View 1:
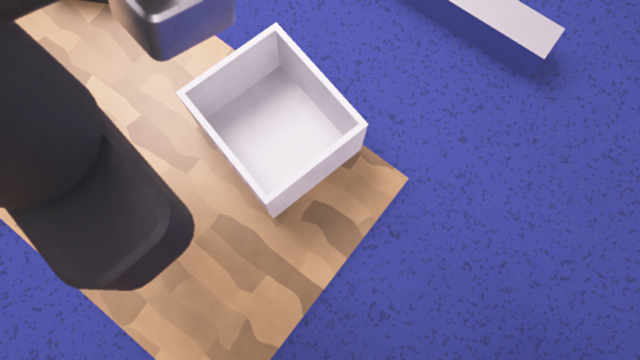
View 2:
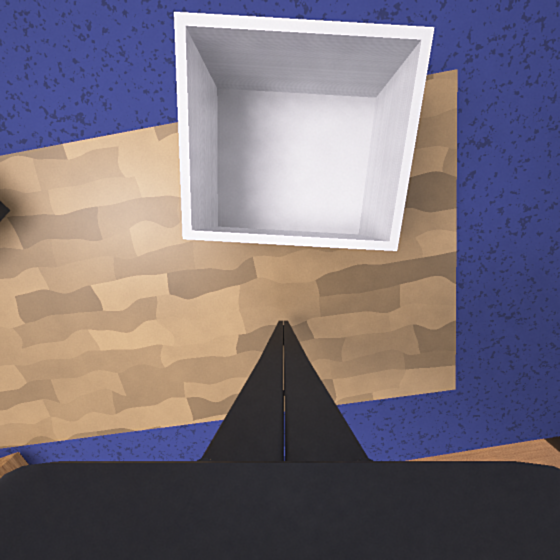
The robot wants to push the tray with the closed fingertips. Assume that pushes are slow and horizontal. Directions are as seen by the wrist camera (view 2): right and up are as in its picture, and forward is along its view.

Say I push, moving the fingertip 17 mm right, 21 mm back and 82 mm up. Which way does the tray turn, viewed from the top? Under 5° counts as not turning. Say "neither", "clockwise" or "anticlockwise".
anticlockwise
